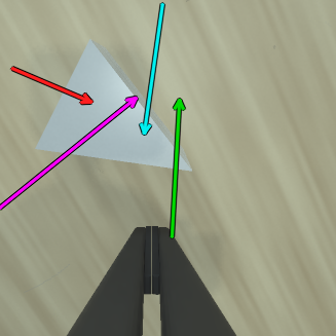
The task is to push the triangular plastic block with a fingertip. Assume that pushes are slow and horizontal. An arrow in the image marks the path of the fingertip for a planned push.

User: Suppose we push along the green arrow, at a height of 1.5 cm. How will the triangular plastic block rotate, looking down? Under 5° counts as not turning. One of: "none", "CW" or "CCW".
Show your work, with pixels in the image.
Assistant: The push goes from [172, 236] to [179, 100].
In the image, it goes mostly up.
The center of mass is at [112, 115].
The push's line passes right of the center of mass.
Pushing up, right of the center of mass, turns it counterclockwise.
Answer: CCW
